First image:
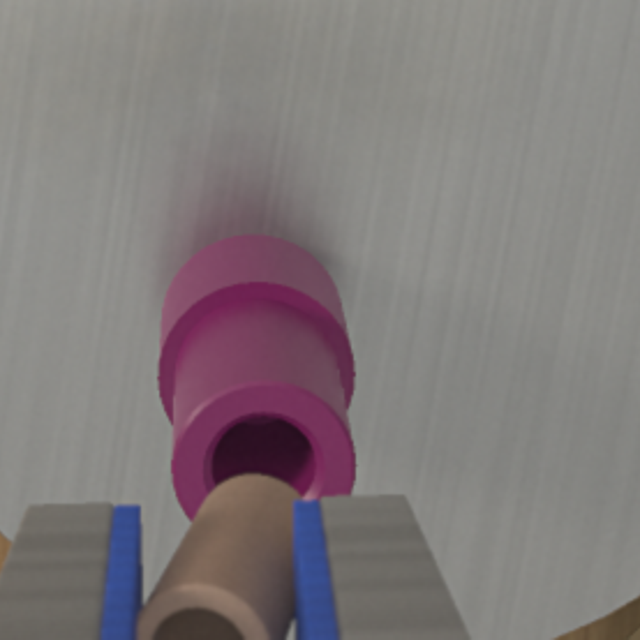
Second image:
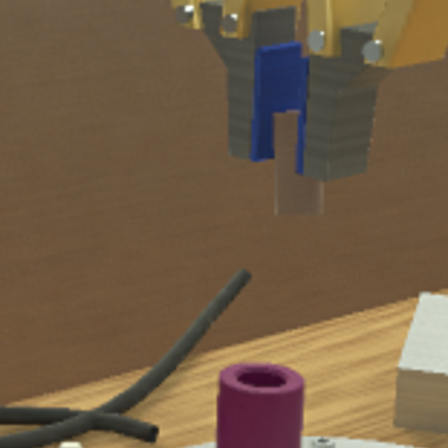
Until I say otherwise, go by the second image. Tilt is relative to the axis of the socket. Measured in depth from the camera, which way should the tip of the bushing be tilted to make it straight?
Away from the camera
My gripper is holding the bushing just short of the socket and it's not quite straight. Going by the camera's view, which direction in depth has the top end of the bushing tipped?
Away from the camera
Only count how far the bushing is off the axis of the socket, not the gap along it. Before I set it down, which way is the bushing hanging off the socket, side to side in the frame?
Right
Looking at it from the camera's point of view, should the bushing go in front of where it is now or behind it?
front
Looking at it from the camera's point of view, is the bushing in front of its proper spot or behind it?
behind
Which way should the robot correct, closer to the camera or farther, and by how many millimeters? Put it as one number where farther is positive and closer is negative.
-9.7 mm
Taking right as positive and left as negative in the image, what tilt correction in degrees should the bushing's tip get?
-4°
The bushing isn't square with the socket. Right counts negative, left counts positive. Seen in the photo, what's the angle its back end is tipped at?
4°
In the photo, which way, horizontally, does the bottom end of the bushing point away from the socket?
Right
